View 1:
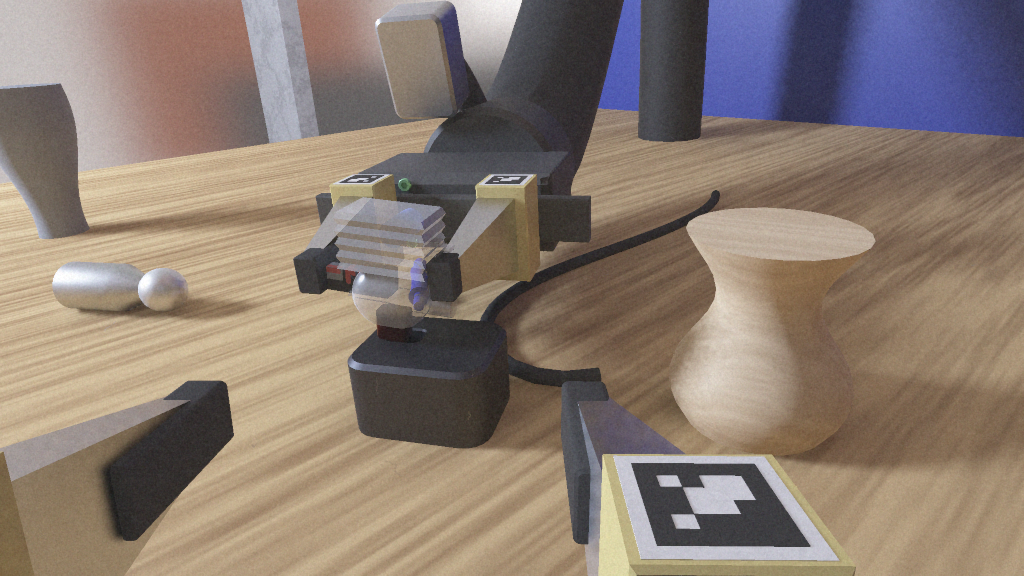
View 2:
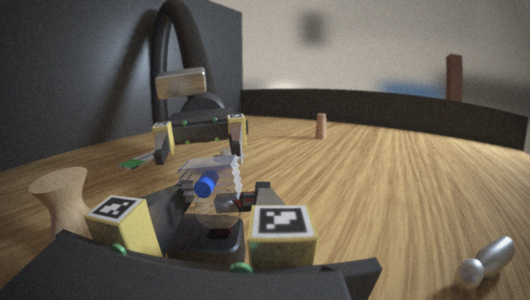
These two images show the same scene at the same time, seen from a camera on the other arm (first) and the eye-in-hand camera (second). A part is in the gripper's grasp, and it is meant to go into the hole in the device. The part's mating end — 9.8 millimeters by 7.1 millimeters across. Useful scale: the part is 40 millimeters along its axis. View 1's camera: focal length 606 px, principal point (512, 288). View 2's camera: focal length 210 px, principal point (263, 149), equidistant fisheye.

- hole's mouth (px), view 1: (406, 334)
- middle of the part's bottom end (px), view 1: (395, 335)
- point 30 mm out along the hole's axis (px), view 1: (394, 242)
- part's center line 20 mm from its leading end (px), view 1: (392, 275)
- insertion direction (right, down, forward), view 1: [0.05, 0.92, 0.39]
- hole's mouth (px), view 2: (217, 233)
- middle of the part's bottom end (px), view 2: (223, 231)
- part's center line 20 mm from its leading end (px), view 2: (215, 199)
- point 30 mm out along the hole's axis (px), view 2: (211, 183)
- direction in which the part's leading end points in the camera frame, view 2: [0.11, 0.96, 0.26]
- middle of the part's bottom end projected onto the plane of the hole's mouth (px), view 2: (223, 231)
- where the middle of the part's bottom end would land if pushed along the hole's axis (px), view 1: (395, 337)

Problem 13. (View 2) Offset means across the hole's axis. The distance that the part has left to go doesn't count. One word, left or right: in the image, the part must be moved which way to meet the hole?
left

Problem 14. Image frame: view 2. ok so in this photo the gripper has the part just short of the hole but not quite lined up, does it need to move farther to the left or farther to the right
farther to the left

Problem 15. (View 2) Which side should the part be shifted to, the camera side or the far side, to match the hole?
The camera side, 1.1 mm.

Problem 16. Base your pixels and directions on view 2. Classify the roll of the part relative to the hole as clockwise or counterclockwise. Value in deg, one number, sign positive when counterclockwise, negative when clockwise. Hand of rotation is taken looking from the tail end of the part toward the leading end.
0

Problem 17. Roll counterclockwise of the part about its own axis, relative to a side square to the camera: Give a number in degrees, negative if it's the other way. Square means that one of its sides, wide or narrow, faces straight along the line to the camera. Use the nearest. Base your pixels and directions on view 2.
-19

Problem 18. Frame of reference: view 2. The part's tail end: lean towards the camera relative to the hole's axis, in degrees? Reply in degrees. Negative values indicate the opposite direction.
-2

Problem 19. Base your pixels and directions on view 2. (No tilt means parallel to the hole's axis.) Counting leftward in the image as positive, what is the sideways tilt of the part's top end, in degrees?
5°

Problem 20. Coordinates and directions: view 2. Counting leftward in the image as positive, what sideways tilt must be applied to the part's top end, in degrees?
-5°
